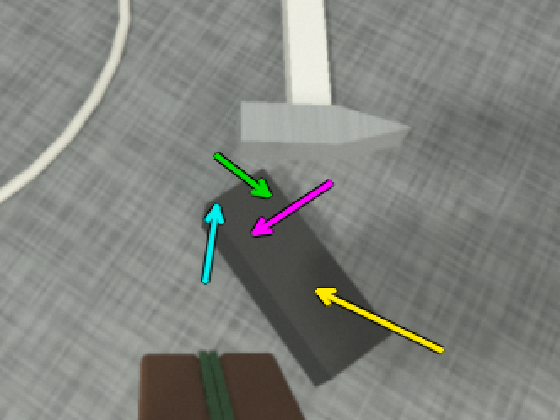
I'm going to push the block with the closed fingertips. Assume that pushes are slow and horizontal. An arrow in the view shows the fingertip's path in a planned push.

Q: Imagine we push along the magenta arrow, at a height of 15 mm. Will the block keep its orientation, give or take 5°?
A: No
